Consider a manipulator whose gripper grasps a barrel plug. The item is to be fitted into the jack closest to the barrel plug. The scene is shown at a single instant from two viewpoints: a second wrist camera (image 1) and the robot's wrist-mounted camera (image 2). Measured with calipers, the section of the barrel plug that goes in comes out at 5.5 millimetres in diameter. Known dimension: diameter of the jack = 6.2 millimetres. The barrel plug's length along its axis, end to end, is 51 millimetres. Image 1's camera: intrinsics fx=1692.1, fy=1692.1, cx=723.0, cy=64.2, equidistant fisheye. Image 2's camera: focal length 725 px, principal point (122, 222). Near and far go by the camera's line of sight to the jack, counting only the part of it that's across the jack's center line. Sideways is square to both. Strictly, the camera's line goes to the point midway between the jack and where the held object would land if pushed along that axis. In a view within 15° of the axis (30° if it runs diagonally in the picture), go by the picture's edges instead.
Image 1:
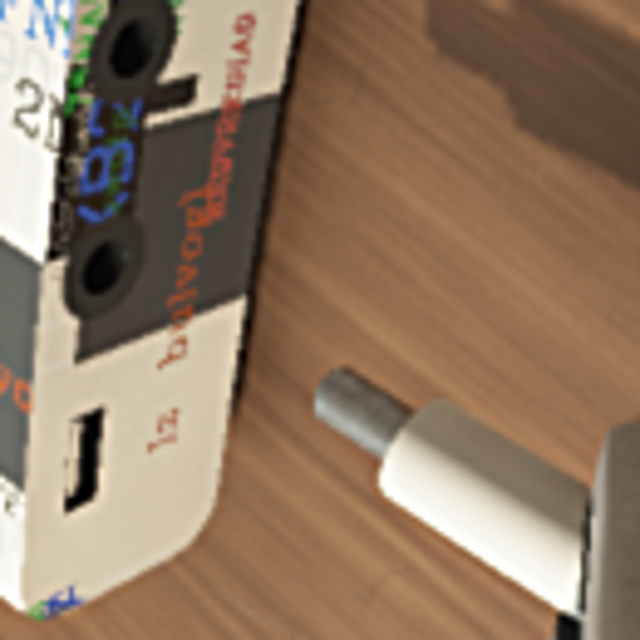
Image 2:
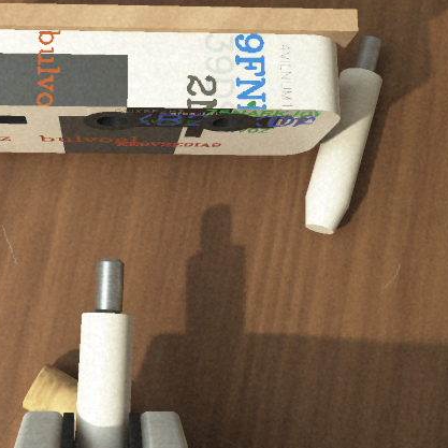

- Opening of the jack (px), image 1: (104, 267)
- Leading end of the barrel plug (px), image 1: (328, 388)
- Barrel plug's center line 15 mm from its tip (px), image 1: (453, 470)
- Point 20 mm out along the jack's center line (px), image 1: (248, 358)
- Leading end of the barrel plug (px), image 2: (110, 259)
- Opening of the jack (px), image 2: (111, 121)
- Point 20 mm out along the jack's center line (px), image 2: (111, 218)
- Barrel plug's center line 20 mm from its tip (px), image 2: (105, 362)
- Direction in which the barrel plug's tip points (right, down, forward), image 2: [0.04, -0.98, 0.20]
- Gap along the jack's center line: 27.8 mm
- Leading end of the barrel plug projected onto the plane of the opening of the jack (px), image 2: (111, 125)
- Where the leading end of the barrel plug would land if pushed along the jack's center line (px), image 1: (122, 261)
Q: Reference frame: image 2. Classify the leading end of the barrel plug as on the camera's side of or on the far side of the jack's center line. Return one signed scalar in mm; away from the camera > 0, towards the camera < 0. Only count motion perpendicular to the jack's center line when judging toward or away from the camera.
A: 2.6
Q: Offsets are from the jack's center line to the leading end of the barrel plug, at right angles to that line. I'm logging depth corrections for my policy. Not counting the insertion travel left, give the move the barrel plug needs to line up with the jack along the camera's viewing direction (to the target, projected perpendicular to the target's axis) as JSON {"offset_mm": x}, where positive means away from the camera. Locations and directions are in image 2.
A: {"offset_mm": -2.6}
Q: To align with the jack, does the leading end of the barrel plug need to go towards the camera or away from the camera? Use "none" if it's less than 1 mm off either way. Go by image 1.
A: Towards
